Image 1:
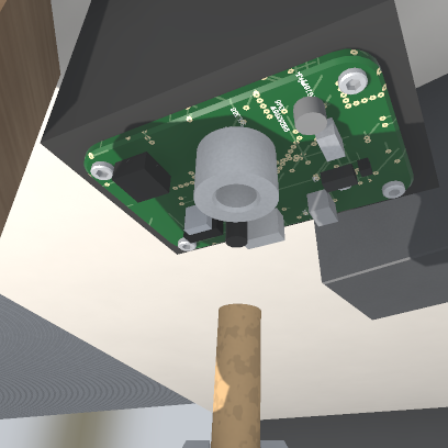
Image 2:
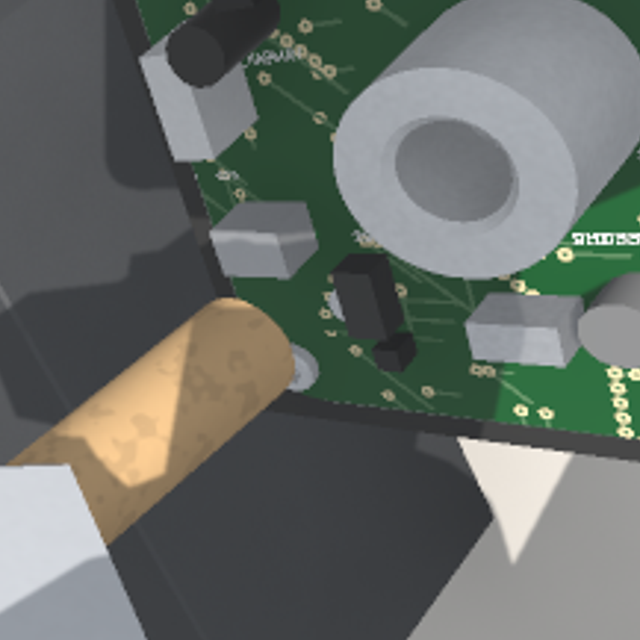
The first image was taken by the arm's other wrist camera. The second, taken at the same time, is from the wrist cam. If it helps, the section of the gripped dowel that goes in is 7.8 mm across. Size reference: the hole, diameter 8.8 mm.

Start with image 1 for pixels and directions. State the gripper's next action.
Tilt the gripped dowel's tail end 2° to the right and 5° nearer to the camera, pivoting on its tip. Shift the gripped dowel 0.6 mm to the left and 2.8 mm nearer to the camera. Then guide it straight in.
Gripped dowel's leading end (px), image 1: (239, 310)
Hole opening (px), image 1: (236, 198)
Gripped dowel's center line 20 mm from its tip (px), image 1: (235, 434)
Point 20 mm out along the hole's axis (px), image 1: (236, 286)
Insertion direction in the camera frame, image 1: [0.00, -0.78, 0.62]
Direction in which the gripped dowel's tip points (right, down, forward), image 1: [0.04, -0.84, 0.55]
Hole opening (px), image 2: (446, 178)
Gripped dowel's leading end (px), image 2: (244, 347)
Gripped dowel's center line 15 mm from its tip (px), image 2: (100, 467)
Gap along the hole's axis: 23.4 mm
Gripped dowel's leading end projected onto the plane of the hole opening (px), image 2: (409, 171)
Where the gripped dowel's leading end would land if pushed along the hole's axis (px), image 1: (239, 206)
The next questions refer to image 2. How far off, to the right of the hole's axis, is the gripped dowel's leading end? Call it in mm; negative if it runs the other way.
-2.4
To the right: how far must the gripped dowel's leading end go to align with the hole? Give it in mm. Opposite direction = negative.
2.4
